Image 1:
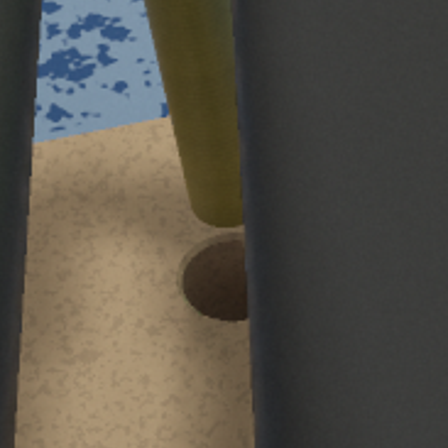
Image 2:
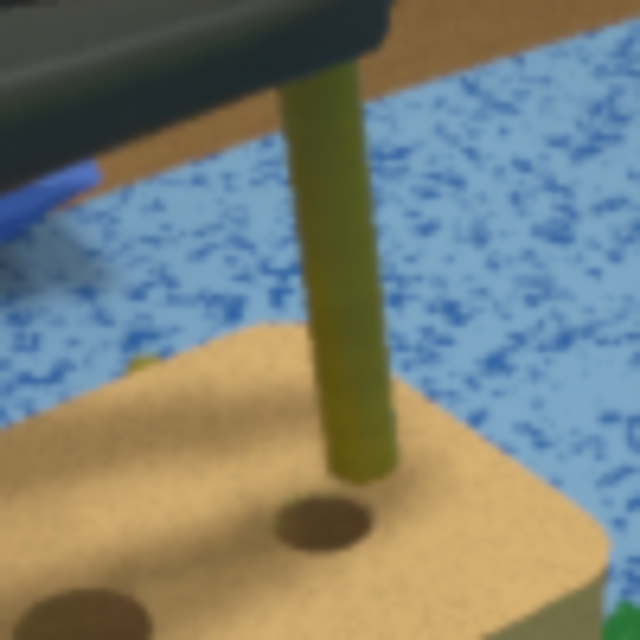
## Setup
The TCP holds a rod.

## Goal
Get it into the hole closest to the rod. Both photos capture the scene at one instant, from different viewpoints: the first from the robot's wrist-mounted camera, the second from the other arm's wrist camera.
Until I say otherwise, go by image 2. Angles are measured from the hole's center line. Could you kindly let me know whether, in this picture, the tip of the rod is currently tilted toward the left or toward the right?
The tip is tilted toward the right.
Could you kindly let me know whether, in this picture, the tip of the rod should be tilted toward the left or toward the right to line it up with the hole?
The tip should be tilted toward the left.
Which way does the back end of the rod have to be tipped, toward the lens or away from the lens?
Toward the lens
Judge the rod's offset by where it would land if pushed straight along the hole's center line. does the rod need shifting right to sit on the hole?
no
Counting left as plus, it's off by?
-4 mm
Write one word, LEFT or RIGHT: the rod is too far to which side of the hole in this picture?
RIGHT
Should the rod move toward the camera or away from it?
toward
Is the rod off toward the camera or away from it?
away
